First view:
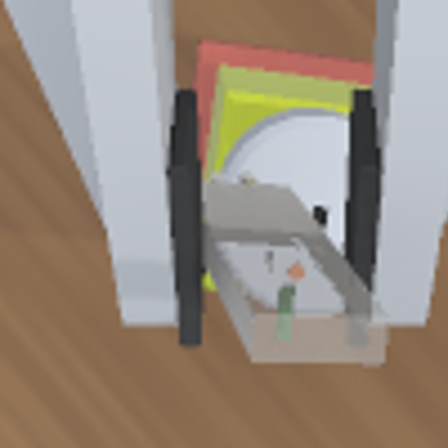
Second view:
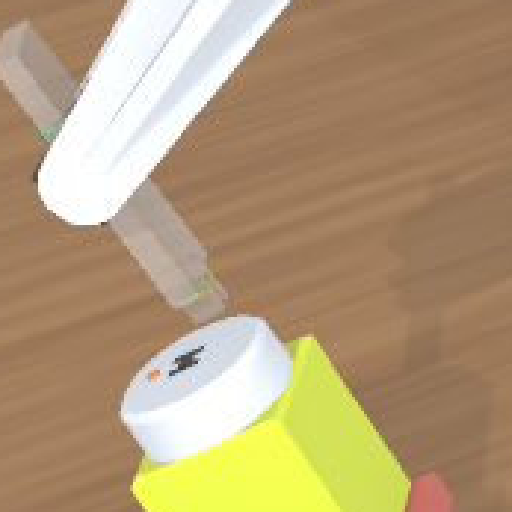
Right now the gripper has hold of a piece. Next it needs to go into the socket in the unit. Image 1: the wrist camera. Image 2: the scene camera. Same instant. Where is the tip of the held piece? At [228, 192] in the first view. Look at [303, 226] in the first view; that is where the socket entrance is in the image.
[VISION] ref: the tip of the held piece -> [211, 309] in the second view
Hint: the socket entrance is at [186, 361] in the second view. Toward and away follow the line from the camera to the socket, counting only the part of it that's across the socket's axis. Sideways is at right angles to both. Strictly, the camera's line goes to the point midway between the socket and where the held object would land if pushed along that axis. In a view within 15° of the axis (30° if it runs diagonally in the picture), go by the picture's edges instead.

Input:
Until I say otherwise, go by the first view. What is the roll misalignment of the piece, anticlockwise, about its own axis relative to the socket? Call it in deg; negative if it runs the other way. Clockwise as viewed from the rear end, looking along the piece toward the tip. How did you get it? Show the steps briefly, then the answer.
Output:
Across its tip, its midline runs from [208, 191] to [249, 192]
Matched to the socket, that would run from [208, 190] to [249, 194]
So it's rolled about 4° anticlockwise
Final answer: +4
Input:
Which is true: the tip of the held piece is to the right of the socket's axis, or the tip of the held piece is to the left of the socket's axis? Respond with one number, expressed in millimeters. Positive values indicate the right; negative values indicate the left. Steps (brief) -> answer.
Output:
Tip at [228, 192], socket at [303, 226]
Gap along the axis ≈ 1.9 mm
Pushed straight in, it lands at [228, 188]
Its miss has a component of 75.0 px to the left
Scale that way ≈ 8.8 px/mm
Offset = 75.0 / 8.8 = 8.5 mm
Final answer: -8.5
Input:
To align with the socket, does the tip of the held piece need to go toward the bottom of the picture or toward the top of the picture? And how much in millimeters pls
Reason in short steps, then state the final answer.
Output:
Tip at [228, 192], socket at [303, 226]
Gap along the axis ≈ 1.9 mm
Pushed straight in, it lands at [228, 188]
Its miss has a component of 39.4 px toward the top of the picture
Scale that way ≈ 8.5 px/mm
Offset = 39.4 / 8.5 = 4.6 mm
Final answer: down, 4.6 mm
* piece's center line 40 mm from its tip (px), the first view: [297, 301]
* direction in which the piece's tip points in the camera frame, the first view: [-0.17, -0.47, 0.87]
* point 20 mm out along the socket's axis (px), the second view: [107, 248]
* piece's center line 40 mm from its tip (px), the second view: [48, 95]
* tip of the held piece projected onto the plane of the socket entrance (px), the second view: [219, 319]
